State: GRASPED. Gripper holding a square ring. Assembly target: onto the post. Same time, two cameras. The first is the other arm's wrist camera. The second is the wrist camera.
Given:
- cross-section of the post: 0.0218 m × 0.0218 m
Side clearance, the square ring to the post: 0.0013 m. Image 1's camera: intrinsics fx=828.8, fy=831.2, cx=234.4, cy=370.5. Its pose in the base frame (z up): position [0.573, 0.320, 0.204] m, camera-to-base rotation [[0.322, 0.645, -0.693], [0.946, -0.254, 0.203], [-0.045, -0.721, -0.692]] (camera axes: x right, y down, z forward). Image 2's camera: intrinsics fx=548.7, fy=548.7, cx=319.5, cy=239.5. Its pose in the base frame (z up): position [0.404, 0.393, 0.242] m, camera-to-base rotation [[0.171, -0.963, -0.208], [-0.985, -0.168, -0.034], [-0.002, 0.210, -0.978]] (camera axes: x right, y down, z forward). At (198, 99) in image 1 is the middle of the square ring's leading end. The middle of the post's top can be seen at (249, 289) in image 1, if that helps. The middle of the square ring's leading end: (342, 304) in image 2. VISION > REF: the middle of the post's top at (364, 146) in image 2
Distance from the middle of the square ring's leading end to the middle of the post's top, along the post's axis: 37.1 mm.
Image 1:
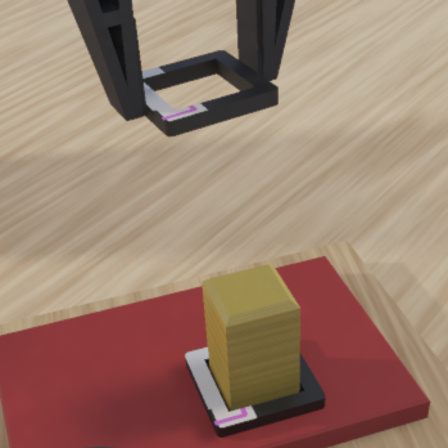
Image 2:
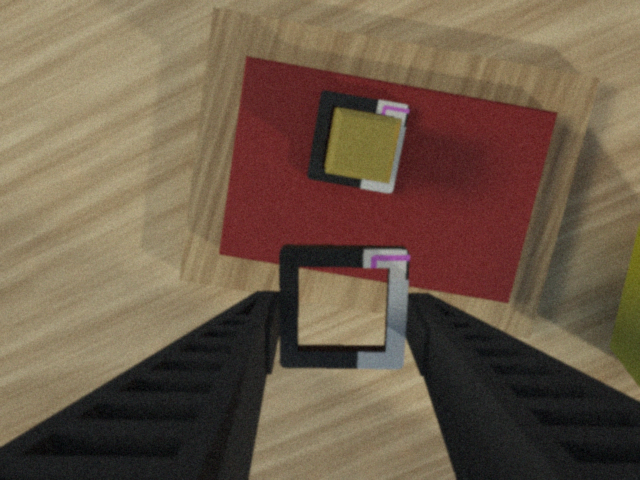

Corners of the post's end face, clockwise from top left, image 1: (210, 278), (268, 264), (291, 300), (229, 315)
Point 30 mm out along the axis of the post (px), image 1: (246, 196)
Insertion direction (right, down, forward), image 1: [0.04, 0.72, 0.69]
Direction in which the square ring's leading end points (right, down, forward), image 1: [0.07, 0.74, 0.67]
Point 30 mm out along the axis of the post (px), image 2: (372, 151)
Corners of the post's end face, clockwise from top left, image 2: (342, 114), (395, 123), (385, 177), (332, 168)
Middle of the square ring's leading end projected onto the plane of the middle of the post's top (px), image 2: (338, 269)
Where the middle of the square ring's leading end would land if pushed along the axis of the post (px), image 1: (207, 210)
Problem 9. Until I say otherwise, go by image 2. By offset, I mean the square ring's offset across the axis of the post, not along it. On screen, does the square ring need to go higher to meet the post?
Yes
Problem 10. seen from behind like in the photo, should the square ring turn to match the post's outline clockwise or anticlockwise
clockwise
